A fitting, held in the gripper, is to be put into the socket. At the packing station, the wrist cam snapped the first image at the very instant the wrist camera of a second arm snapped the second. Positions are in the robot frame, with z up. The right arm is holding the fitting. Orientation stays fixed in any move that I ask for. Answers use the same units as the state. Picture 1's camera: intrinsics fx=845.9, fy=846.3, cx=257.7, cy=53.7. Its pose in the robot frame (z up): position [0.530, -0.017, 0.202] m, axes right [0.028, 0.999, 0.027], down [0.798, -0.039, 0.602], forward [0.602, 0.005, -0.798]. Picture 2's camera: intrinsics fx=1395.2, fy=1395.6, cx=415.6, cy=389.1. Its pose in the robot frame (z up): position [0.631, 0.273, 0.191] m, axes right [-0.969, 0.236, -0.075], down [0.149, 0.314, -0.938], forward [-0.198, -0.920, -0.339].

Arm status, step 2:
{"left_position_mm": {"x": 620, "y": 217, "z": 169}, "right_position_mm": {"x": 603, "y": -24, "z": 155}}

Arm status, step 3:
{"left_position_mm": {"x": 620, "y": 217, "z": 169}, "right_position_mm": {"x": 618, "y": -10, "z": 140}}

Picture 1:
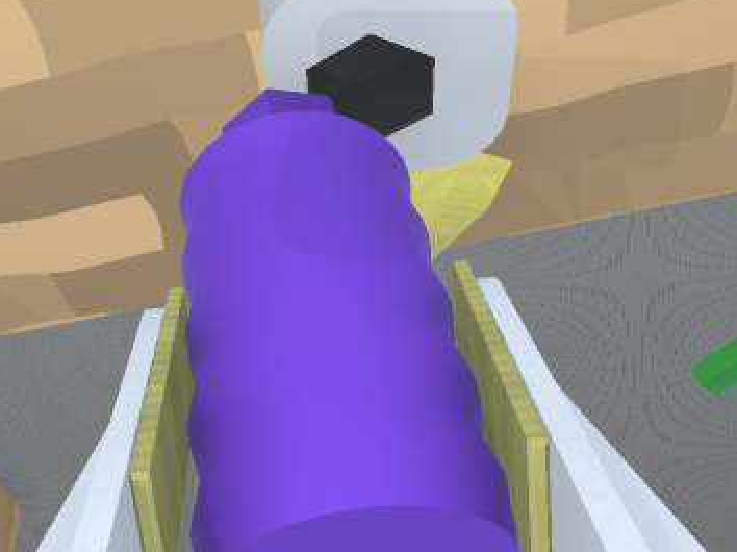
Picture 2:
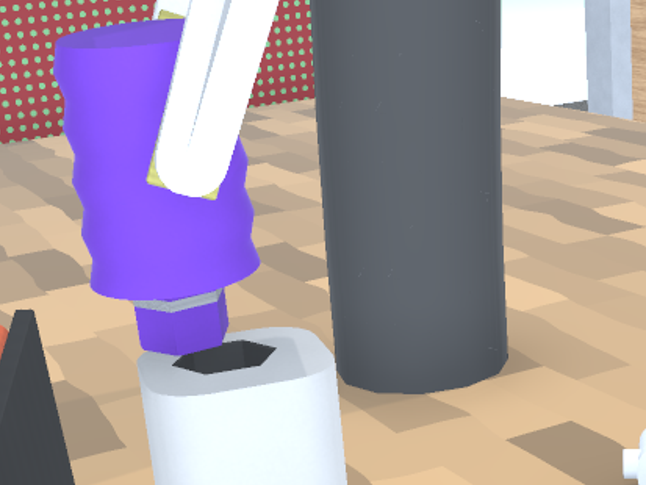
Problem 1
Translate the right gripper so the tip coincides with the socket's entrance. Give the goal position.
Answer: {"x": 611, "y": 3, "z": 139}
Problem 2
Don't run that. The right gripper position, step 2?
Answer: {"x": 603, "y": -24, "z": 155}
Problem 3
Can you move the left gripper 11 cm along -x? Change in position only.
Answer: {"x": -110, "y": 0, "z": 0}
